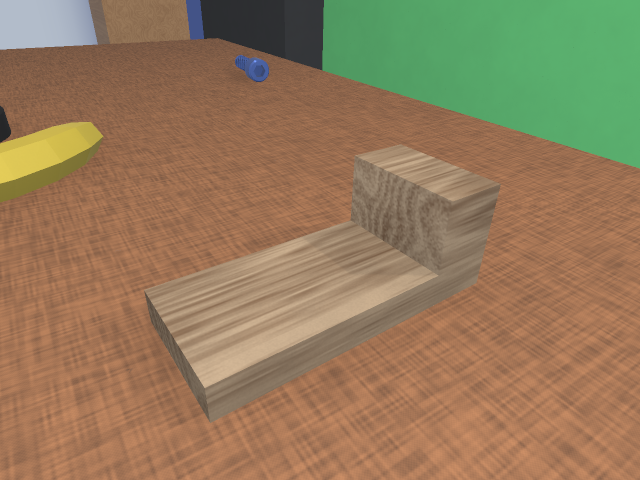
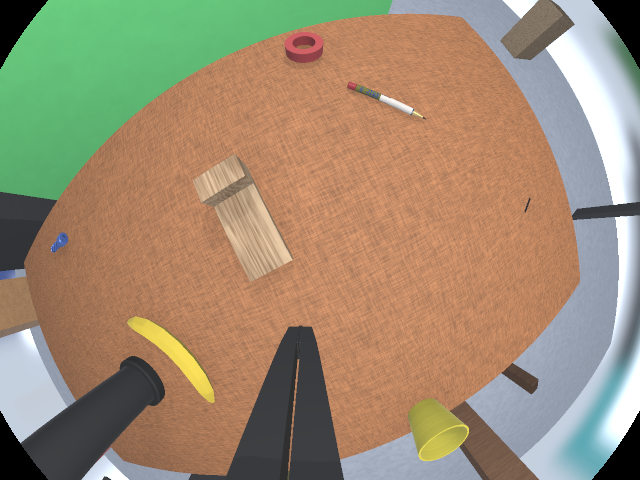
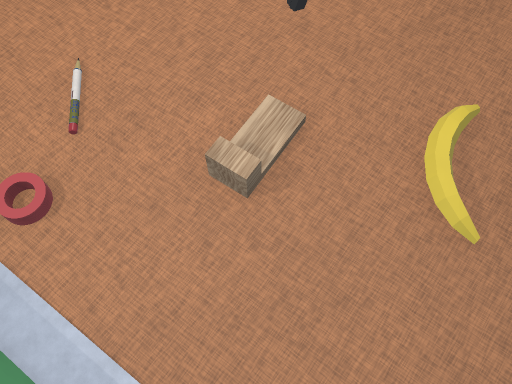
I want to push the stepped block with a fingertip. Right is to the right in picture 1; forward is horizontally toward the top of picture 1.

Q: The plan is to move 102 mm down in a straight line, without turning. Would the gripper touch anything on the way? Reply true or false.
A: false
